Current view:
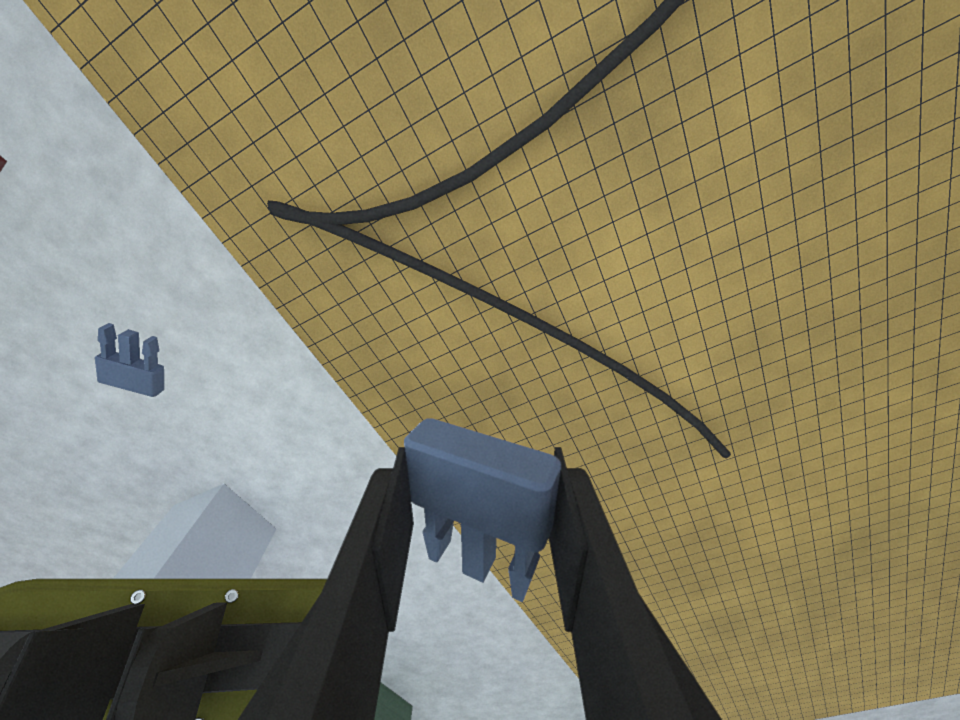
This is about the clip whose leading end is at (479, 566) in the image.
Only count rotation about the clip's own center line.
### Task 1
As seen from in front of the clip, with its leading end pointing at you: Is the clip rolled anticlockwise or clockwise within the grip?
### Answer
Anticlockwise

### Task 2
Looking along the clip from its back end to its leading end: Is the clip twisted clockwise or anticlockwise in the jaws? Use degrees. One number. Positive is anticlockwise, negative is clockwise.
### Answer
-26

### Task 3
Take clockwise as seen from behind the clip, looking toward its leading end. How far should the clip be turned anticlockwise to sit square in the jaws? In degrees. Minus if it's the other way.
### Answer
+26
